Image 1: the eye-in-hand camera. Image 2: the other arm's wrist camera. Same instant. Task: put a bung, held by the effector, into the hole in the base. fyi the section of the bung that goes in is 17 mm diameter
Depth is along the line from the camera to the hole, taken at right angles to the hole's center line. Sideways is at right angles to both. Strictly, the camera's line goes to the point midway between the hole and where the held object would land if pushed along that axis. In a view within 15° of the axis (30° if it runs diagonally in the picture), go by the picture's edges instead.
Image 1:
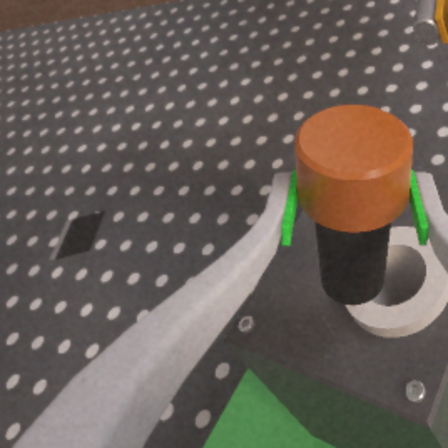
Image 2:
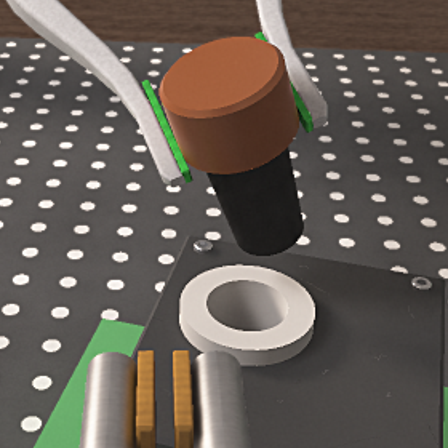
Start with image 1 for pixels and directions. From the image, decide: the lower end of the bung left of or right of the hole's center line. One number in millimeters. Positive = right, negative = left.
-9.1
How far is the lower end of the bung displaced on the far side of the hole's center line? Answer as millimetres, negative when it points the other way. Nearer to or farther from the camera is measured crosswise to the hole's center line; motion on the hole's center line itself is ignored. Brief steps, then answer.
Image 1: tip at (352, 278), hole at (393, 274)
Image 2: tip at (269, 230), hole at (247, 304)
Let g be the gap along the axis, d the offset away from image 1's camera, and s the offset to the right in image 1
s ≈ -9.1 mm
In image 1 it looks 3.8 mm out along the axis: 0.59 g + 0.8 d + 0.04 s = 3.8
In image 2 it looks 16.3 mm out along the axis: 0.78 g - 0.44 d - 0.43 s = 16.3
Solving: g = 13.3 mm, d = -4.6 mm
=> -4.6
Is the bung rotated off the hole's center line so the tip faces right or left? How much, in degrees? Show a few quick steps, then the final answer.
Tip at (352, 278)
30 mm back along its center line: (353, 182)
If it were straight, that would be at (304, 198)
The difference has a component of 51.1 px right
At about 4.83 px/mm, that's 51.1 / 4.83 = 10.6 mm
Its top leans asin(10.6 / 30) = 21° that way, so its tip points left
=> Left, 21°
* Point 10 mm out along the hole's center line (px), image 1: (381, 251)
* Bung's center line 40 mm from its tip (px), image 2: (222, 81)
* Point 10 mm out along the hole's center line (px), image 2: (250, 266)
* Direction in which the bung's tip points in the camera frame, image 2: [0.31, 0.70, 0.64]
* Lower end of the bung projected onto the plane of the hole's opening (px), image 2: (264, 279)
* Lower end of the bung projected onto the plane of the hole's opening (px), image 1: (370, 307)
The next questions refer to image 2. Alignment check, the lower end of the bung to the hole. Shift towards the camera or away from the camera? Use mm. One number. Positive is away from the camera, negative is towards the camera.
-9.7
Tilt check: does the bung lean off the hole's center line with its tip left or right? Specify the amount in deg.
Right, 16°
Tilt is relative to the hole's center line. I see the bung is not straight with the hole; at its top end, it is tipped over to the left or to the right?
It is tipped to the left.
